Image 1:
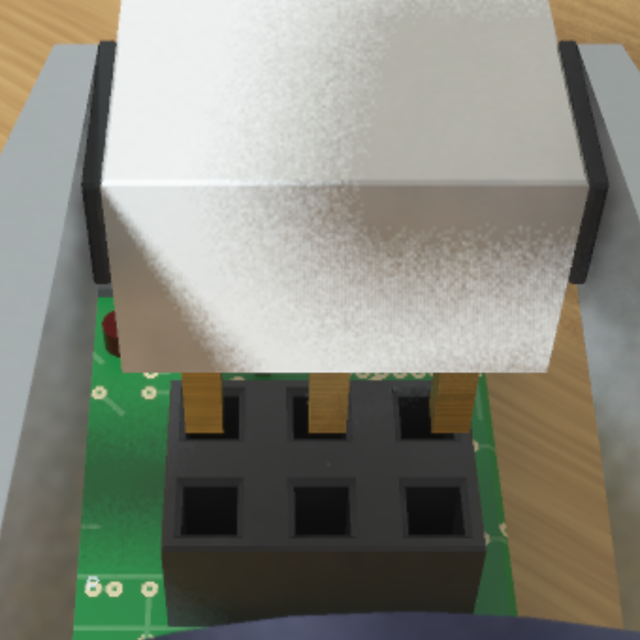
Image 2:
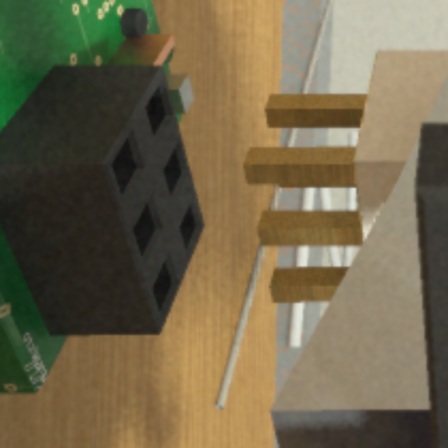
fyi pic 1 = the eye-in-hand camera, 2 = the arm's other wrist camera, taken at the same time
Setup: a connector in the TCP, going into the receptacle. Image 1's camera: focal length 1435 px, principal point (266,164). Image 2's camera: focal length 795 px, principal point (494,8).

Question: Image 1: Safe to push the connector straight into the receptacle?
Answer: Yes. It's lined up and straight, so guide it straight in.
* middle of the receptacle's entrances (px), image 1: (320,459)
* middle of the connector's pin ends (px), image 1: (325,368)
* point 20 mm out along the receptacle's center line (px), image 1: (326,345)
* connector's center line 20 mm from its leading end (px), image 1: (331,235)
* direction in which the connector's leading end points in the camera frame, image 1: [0.00, 0.71, 0.71]
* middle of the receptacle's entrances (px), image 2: (163,199)
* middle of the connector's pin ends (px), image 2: (271,198)
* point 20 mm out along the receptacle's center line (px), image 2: (295,198)
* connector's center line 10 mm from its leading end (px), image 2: (337,198)
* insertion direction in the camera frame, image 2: [-1.00, 0.00, -0.01]
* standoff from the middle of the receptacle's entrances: 16 mm
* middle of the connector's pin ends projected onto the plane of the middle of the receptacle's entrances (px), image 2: (163,199)
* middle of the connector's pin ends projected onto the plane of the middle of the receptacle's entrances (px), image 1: (320,459)
